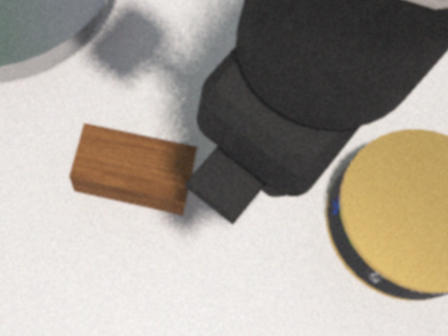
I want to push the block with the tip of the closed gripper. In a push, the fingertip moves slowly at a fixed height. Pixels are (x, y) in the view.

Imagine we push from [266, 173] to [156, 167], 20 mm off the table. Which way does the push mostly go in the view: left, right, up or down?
left

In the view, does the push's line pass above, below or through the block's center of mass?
Through it

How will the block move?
It slides along with almost no turn.
